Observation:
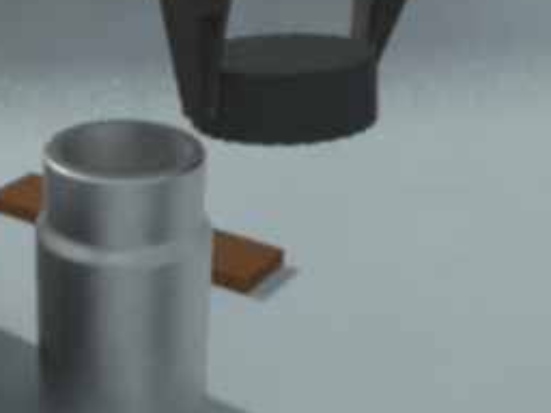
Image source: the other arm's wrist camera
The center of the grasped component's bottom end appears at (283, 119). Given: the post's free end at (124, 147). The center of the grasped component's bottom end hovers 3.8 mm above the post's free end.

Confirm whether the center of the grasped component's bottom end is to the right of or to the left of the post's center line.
right

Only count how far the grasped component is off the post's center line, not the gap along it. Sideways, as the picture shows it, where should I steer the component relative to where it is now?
Further left

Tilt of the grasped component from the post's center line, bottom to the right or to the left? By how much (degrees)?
right, 5 degrees

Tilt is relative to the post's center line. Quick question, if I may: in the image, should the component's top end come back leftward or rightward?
It should come back 5° rightward.

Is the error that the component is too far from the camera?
Yes

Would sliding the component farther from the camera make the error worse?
Yes

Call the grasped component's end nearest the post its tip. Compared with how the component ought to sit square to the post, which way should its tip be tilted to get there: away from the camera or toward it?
Away from the camera

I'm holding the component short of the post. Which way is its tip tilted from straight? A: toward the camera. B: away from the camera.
A
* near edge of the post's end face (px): (118, 179)
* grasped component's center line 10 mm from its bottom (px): (282, 73)
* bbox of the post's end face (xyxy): [46, 119, 202, 179]
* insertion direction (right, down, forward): [-0.02, 0.93, 0.37]
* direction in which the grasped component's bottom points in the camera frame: [0.05, 0.96, 0.28]
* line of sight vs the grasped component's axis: 74 degrees
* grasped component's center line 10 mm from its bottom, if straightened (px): (286, 74)
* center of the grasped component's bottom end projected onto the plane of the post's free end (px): (282, 135)
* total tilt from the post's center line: 7 degrees
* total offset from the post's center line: 34.6 mm
